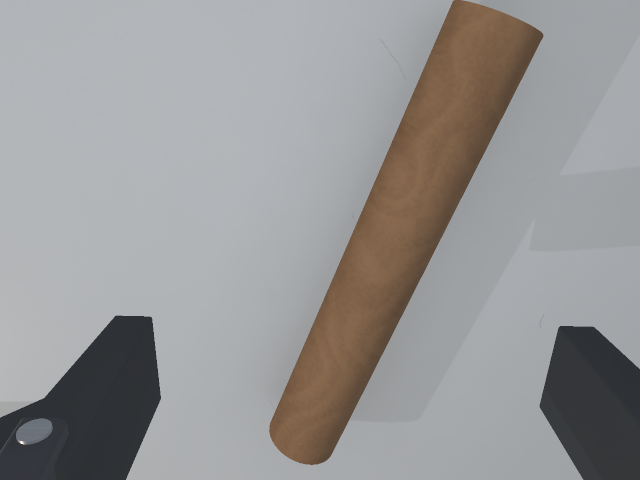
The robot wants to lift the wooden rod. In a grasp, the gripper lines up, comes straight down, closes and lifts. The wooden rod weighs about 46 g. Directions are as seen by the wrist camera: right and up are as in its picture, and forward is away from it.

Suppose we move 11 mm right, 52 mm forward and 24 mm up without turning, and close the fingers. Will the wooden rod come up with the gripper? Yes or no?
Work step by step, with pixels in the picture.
Open fingertips: (243, 246) and (510, 252)
Their height above the table: 7 mm
Way in: clear.
The fingers overlap it by 18 mm from their tips.
Width at the pads: 33 mm
Once gripped, the pads press on it head-on.
Weight: about 46 g
Center of mass: (383, 262), 2 mm horizontally from the middle of where it's gripped
The pads can hold that.
Answer: Yes

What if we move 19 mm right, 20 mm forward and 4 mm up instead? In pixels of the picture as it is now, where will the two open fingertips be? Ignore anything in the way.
(254, 325) and (586, 333)

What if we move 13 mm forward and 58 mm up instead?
(174, 113) and (524, 123)
